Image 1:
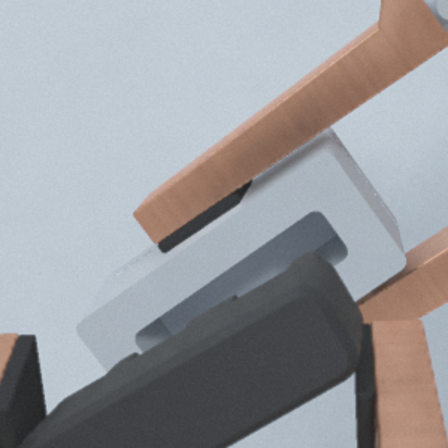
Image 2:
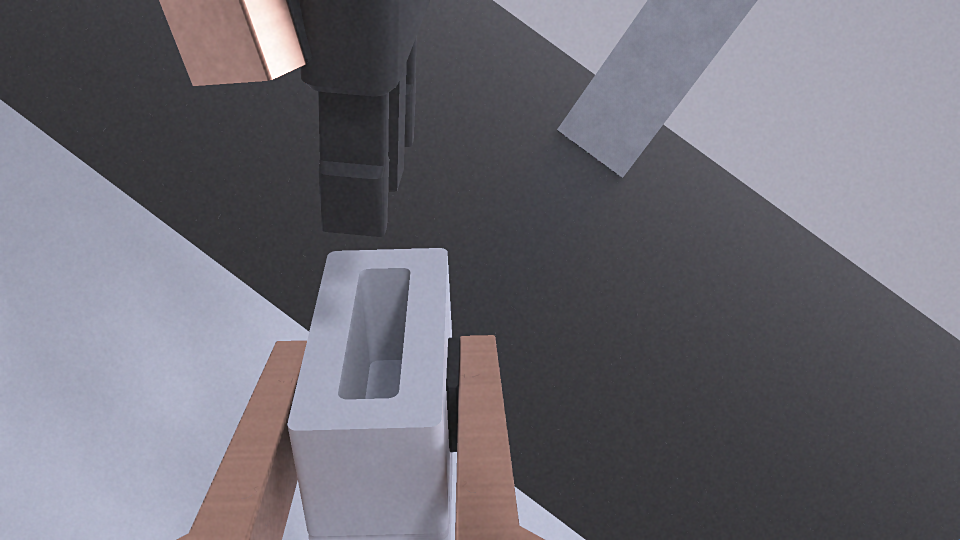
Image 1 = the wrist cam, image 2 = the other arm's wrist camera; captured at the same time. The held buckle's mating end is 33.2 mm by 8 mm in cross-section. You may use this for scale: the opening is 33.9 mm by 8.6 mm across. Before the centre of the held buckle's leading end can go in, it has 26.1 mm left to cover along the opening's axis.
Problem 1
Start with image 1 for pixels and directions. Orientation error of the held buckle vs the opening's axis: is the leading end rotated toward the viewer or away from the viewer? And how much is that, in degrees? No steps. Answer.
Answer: 3° away

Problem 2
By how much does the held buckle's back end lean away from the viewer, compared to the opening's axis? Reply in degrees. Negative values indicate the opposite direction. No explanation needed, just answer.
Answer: -3

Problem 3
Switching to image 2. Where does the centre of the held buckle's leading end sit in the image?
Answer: x=372, y=180

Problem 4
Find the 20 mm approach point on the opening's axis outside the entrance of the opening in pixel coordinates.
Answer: x=365, y=214

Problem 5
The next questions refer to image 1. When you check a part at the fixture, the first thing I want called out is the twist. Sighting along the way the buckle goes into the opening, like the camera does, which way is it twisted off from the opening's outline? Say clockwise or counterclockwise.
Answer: clockwise

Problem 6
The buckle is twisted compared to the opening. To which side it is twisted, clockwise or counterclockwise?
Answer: Clockwise

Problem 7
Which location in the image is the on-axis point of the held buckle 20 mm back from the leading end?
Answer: x=208, y=369

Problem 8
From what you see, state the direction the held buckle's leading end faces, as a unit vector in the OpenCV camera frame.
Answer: [0.03, -0.14, 0.99]

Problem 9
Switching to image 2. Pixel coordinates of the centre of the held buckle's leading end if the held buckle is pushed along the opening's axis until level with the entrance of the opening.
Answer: x=387, y=332

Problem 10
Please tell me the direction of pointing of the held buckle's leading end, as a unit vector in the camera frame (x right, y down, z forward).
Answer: [-0.06, 0.84, 0.54]

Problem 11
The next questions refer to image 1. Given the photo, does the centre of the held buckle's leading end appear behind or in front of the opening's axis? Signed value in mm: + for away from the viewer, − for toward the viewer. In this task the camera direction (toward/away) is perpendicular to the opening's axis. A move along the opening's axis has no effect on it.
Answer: -2.1

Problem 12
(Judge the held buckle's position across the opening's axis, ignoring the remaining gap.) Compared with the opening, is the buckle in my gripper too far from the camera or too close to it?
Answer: It's too close to the camera.

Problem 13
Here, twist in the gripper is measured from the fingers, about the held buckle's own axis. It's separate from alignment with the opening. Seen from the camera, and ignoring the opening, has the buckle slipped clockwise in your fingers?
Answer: No

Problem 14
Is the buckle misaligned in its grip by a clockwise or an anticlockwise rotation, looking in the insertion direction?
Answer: Anticlockwise

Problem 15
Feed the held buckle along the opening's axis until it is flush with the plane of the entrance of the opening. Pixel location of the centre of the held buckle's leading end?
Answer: x=241, y=281

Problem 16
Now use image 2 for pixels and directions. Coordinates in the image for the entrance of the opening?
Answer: x=377, y=327

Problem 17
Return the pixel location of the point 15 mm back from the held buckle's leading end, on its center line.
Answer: x=372, y=77

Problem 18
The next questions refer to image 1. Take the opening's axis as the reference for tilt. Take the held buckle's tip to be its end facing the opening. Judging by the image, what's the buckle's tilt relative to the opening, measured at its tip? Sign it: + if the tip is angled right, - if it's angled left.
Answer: 4°

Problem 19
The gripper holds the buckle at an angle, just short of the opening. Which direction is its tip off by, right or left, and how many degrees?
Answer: Right, 4 degrees

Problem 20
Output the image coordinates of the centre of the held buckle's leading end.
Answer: x=230, y=332

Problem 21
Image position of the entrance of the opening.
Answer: x=240, y=295

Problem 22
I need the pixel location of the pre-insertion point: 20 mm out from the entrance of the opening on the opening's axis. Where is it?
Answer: x=232, y=334

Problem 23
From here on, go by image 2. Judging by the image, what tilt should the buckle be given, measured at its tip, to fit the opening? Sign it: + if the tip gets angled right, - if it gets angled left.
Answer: 5°

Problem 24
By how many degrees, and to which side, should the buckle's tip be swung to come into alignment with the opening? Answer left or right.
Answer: 5 degrees, right

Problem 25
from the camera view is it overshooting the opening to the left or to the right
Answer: to the right

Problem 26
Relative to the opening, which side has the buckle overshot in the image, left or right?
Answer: Right
